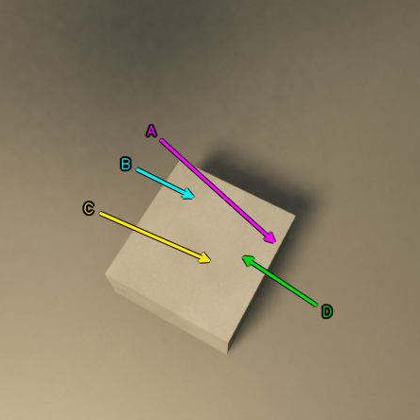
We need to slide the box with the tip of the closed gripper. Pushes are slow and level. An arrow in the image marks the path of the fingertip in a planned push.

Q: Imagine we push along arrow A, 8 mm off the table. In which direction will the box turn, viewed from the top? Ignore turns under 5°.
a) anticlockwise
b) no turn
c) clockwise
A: c
